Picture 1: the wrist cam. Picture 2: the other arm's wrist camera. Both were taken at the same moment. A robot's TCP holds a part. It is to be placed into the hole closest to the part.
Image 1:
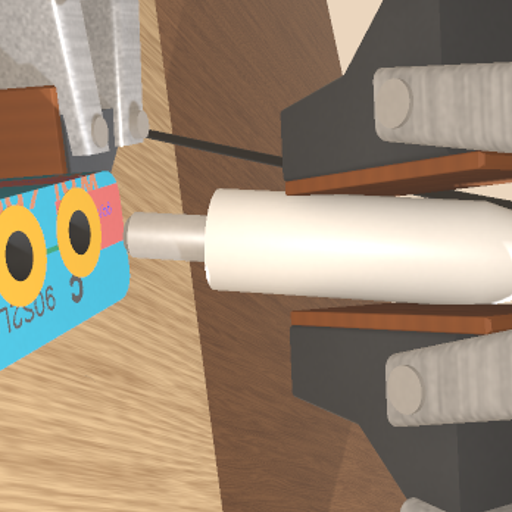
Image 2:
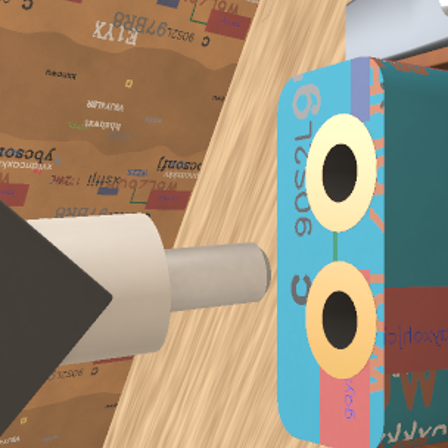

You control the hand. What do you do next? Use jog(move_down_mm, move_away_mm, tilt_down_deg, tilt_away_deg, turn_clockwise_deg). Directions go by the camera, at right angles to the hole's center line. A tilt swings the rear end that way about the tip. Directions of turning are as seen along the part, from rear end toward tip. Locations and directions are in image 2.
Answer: jog(4.8, 0.4, -5, -7, 0)
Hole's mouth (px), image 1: (79, 232)
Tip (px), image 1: (128, 234)
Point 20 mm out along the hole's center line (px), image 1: (227, 224)
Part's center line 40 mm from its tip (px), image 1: (467, 253)
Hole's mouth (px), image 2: (339, 320)
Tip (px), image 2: (261, 271)
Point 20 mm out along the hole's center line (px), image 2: (151, 328)
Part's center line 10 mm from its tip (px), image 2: (157, 281)
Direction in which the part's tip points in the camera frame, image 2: [0.86, -0.09, 0.50]
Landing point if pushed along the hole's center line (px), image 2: (340, 270)
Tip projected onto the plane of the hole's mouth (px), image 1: (60, 238)
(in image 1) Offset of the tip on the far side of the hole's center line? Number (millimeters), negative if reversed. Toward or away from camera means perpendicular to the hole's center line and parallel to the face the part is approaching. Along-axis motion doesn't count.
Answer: -5
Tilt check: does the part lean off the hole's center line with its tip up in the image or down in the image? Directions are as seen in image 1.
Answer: Up
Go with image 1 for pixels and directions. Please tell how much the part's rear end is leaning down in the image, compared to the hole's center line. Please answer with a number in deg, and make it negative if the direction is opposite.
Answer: 6
